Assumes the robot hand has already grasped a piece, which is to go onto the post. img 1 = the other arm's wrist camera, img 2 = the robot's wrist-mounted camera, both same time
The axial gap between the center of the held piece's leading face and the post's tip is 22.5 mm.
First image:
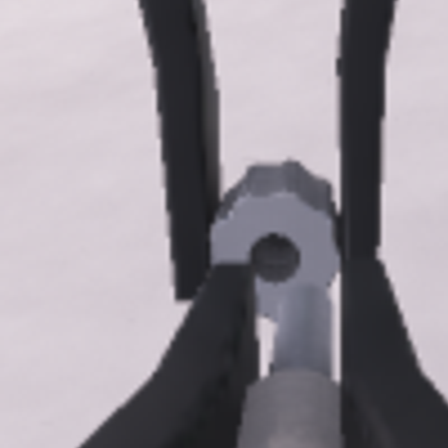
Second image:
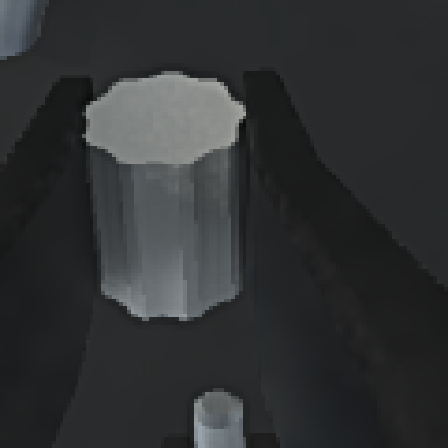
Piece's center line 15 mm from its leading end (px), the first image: (279, 230)
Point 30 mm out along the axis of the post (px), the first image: (311, 241)
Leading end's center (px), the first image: (274, 258)
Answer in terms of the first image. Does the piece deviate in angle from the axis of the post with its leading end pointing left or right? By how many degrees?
0.0°
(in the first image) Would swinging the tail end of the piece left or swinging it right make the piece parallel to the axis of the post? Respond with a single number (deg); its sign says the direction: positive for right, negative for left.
0.0
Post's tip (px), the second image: (217, 403)
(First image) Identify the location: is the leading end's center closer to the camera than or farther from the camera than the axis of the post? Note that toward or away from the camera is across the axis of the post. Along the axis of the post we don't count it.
Farther
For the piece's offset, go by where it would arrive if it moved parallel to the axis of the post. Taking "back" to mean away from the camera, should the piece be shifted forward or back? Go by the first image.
forward
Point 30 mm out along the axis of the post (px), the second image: (210, 218)
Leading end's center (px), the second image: (173, 268)
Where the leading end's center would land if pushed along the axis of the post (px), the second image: (181, 403)
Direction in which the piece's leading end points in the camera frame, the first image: [-0.01, 0.27, -0.96]
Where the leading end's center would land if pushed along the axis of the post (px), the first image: (265, 311)
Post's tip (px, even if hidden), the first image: (306, 308)
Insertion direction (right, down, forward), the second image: [0.03, 0.84, 0.54]
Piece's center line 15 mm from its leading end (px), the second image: (166, 164)
